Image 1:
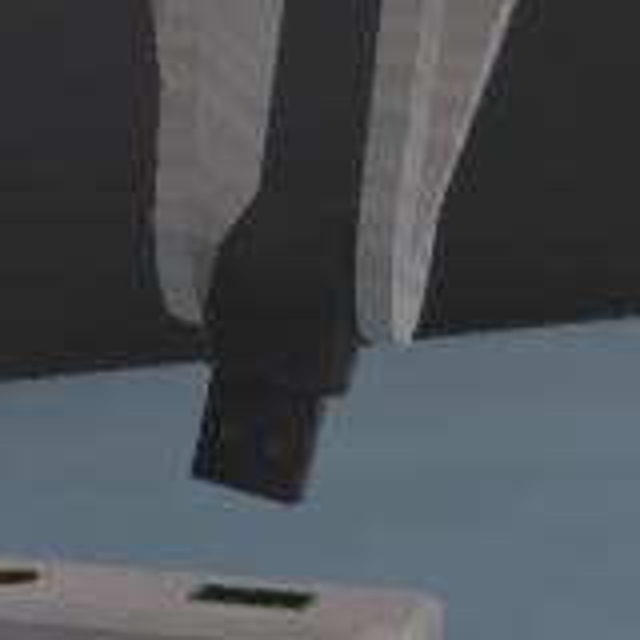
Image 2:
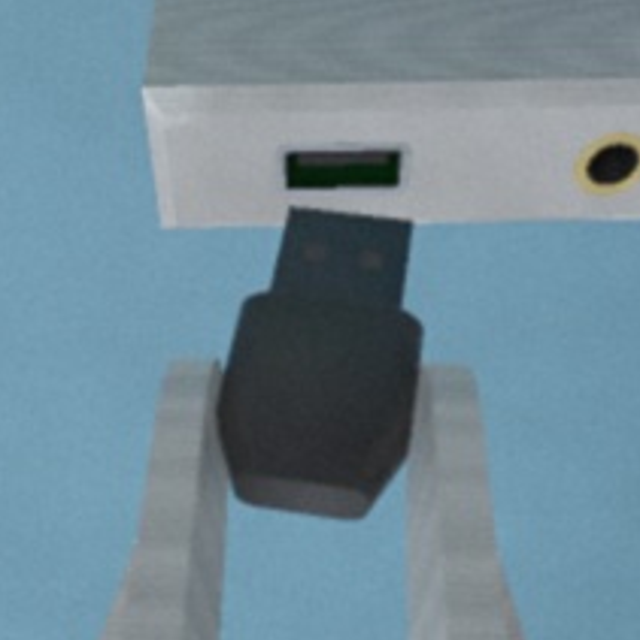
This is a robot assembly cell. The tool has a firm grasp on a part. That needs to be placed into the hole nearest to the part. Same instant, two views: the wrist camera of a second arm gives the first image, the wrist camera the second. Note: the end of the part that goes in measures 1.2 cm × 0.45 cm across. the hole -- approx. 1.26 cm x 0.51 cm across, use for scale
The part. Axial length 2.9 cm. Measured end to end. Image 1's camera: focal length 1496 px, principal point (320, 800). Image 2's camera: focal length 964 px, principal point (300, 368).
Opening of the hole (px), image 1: (253, 597)
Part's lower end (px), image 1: (246, 490)
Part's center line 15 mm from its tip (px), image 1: (278, 350)
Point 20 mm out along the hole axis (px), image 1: (252, 419)
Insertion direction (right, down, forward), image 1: [-0.01, 0.90, 0.43]
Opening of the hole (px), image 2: (342, 170)
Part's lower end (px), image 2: (350, 226)
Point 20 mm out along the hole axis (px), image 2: (355, 298)
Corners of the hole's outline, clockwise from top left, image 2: (283, 151), (403, 149), (399, 187), (284, 190)
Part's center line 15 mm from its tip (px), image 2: (327, 352)
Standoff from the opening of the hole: 12.9 mm
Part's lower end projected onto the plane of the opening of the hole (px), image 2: (342, 148)
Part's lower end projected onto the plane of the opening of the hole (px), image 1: (247, 605)
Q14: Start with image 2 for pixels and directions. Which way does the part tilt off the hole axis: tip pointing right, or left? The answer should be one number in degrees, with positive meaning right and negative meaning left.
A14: +12.3
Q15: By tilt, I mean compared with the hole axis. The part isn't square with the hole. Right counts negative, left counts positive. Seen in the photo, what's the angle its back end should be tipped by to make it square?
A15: -12.3°
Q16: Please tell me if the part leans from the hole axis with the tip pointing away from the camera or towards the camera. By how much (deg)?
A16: 6.8° towards
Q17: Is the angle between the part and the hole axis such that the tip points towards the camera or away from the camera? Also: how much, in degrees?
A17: 6.8° towards
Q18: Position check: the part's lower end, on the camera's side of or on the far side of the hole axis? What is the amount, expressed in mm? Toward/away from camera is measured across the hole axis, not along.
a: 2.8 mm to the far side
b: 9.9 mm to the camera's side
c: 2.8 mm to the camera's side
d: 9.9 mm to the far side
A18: c
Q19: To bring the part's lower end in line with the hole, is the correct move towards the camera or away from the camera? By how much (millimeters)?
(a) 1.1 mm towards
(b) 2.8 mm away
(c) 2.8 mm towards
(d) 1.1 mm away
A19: b
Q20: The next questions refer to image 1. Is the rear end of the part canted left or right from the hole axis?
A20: Right
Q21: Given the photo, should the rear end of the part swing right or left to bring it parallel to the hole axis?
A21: Left
